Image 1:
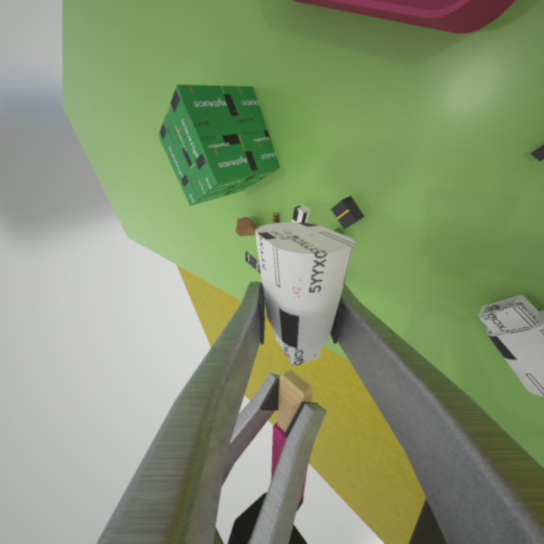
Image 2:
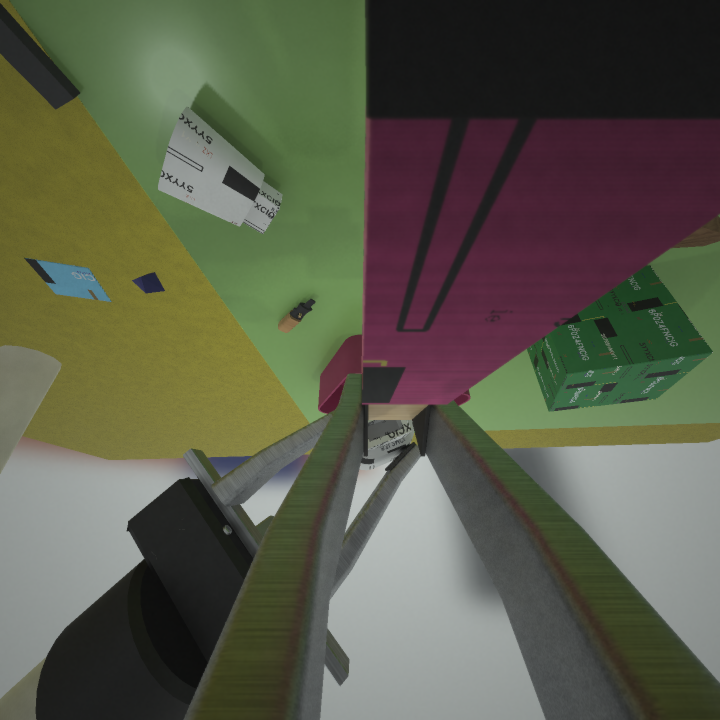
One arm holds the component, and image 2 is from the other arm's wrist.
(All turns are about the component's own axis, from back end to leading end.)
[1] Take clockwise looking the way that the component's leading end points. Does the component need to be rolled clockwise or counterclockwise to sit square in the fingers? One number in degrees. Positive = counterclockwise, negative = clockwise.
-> -22
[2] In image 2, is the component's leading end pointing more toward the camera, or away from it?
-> Toward
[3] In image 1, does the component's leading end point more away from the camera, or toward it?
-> Away
